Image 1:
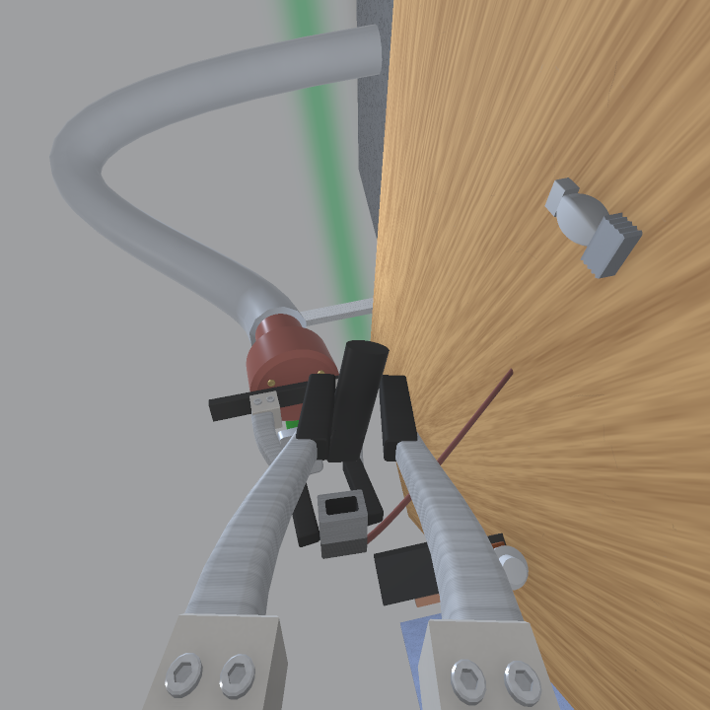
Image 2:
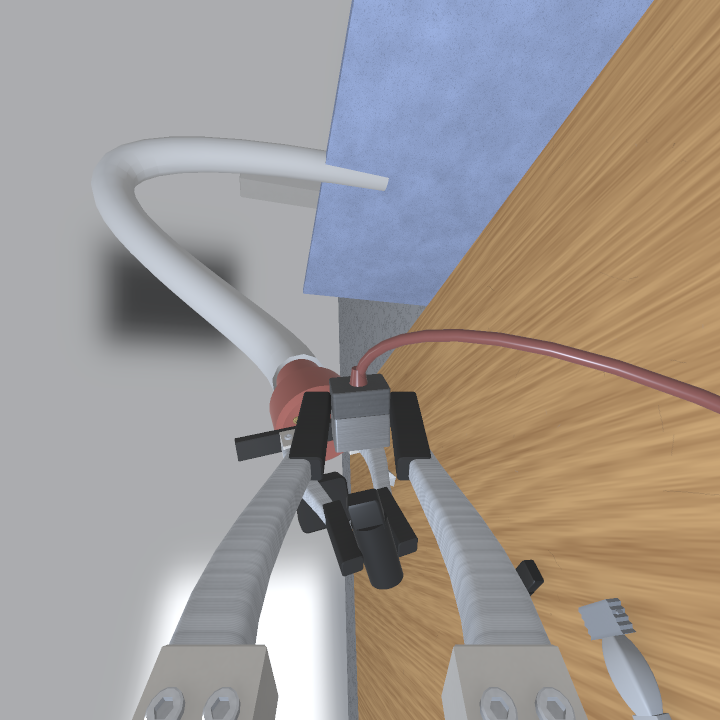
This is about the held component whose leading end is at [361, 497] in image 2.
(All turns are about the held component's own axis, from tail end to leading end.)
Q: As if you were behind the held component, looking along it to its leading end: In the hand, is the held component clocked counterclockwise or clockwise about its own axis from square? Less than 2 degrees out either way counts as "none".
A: counterclockwise

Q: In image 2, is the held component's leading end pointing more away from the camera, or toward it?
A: toward

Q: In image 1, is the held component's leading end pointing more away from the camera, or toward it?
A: away
